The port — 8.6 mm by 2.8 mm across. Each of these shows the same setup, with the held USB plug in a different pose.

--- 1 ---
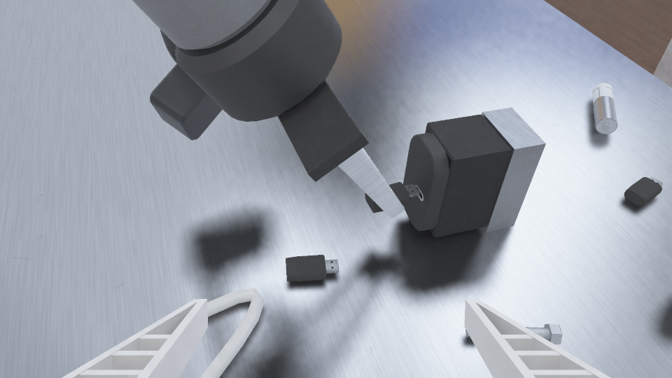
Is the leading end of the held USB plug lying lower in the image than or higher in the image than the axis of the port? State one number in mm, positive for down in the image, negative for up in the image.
-2.1

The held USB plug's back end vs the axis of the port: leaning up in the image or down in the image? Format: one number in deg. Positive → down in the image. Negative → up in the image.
4

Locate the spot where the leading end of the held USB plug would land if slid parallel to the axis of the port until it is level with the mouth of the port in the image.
[417, 189]

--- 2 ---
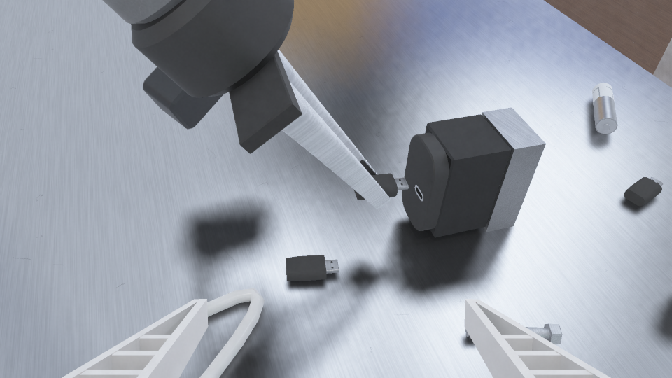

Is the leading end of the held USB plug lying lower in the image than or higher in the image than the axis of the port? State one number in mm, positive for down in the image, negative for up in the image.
-6.3

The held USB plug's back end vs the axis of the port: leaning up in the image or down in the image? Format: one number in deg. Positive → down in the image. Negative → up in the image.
-4

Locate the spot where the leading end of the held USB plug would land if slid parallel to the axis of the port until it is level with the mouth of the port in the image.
[421, 180]

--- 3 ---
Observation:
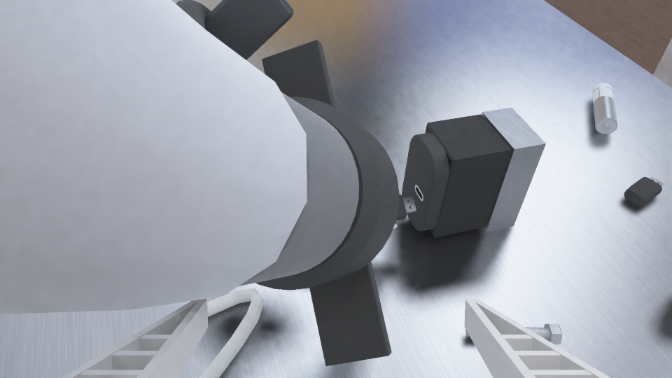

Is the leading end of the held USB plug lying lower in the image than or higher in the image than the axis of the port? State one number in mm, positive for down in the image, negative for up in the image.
5.4

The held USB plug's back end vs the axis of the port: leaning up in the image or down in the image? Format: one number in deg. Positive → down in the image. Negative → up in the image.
-1

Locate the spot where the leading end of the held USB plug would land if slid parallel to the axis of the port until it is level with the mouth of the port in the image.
[421, 202]

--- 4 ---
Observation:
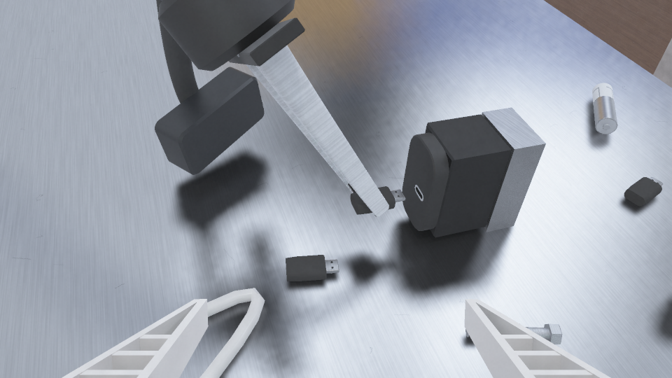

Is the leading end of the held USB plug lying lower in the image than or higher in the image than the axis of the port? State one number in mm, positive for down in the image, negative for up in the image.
-0.7

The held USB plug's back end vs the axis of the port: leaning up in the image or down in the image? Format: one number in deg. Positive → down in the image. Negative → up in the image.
0

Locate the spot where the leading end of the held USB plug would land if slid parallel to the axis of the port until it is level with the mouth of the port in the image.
[417, 191]

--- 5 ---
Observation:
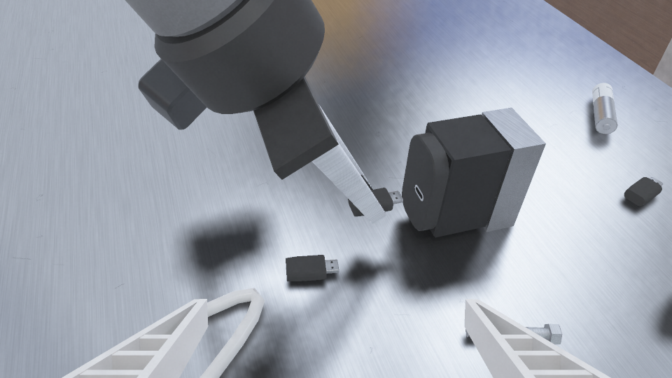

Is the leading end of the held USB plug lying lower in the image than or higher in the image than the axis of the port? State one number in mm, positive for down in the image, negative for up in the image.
0.0

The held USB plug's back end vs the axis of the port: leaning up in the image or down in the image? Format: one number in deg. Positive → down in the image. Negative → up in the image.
0

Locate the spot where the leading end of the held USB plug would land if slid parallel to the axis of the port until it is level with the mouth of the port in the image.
[419, 192]

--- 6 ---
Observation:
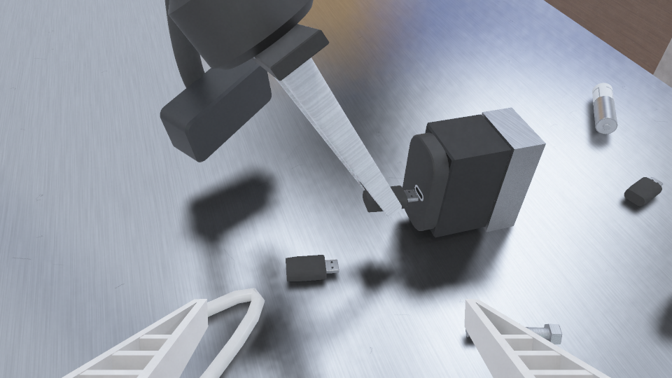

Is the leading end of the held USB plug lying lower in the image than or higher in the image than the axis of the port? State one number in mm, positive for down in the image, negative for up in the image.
0.9

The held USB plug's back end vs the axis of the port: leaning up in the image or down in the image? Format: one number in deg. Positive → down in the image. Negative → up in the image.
-4

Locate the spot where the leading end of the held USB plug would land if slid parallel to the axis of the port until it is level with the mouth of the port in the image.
[422, 193]

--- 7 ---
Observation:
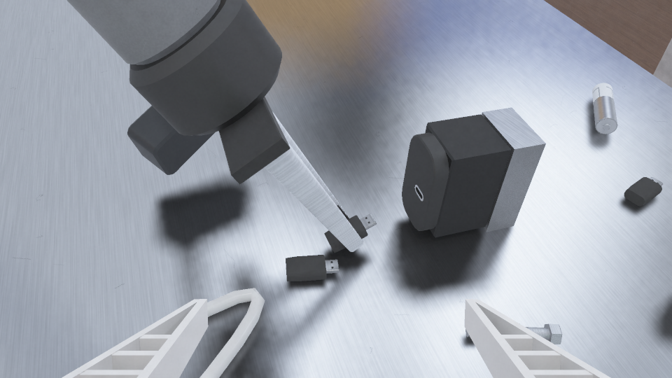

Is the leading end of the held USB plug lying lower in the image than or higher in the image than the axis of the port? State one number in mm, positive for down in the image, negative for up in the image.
9.0

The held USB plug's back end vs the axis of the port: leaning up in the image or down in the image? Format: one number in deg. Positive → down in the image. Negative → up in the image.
18

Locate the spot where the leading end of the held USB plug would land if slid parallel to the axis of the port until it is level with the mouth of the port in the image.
[415, 210]

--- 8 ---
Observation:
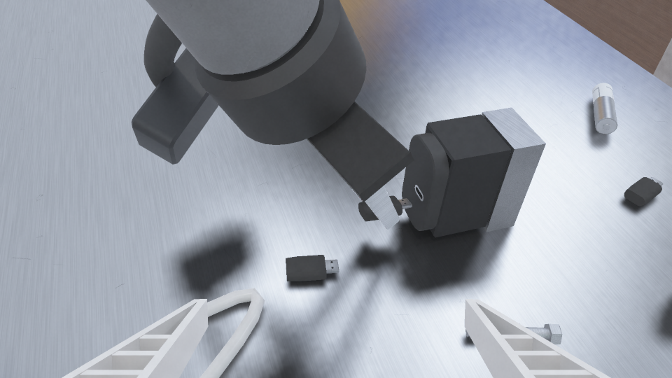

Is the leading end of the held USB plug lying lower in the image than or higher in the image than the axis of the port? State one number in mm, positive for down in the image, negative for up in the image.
4.3

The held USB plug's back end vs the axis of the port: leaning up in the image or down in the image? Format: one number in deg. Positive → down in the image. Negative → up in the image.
0

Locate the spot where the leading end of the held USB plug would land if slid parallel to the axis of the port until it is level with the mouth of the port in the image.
[415, 201]
